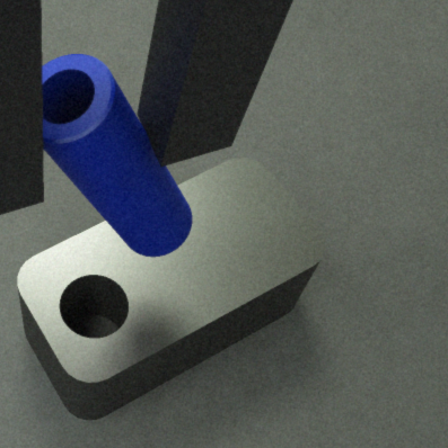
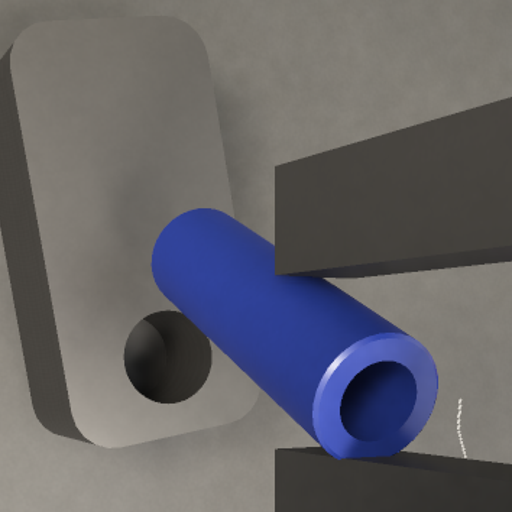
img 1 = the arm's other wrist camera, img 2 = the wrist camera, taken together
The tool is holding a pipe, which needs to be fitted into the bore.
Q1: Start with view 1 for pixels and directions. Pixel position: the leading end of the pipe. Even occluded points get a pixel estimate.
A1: (155, 222)
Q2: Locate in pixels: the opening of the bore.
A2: (94, 305)
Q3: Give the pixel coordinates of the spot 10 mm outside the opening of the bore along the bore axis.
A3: (94, 286)
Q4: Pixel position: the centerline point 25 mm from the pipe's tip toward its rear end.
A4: (120, 172)
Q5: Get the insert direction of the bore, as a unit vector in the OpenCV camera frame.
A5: [0.03, 0.53, 0.85]
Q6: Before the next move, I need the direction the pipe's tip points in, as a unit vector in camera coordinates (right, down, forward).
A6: [0.37, 0.38, 0.85]
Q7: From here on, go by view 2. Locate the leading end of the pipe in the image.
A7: (200, 258)
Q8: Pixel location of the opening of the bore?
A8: (168, 357)
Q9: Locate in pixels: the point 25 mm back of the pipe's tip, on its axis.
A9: (270, 314)
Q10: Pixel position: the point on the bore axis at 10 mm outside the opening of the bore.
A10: (190, 356)
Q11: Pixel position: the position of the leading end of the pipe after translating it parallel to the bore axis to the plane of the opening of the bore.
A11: (148, 270)
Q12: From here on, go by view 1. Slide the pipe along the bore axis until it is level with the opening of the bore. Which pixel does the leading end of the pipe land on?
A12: (147, 273)
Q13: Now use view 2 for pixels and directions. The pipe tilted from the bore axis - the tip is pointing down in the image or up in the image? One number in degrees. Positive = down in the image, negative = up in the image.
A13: -21
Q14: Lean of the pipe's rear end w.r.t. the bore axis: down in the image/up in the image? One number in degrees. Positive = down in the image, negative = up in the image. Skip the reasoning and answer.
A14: 21
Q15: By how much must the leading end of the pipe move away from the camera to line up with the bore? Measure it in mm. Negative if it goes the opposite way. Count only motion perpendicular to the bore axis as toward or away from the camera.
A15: 1.7
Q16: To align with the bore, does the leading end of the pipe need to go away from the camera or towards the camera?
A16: away
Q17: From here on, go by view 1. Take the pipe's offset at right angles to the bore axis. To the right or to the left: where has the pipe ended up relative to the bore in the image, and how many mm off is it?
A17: To the right, 11.3 mm
